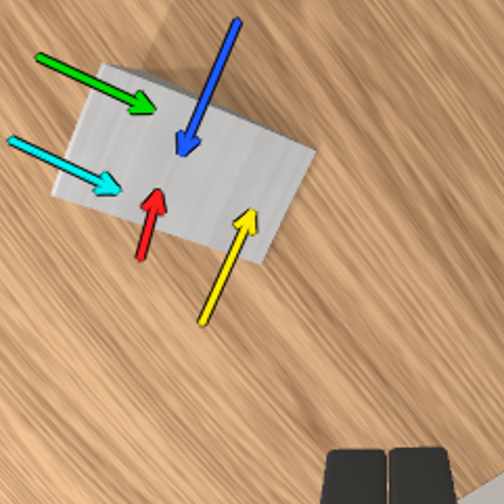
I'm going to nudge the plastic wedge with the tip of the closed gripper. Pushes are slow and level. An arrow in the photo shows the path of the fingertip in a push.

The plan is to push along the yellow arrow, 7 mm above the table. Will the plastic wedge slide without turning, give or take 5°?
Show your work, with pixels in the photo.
The push goes from (202, 322) to (251, 213).
In the photo, it goes mostly up.
The center of mass is at (164, 155). Projected to the push's height, it's at (171, 154).
The push's line passes right of the center of mass.
Pushing up, right of the center of mass, turns it counterclockwise.
Answer: No
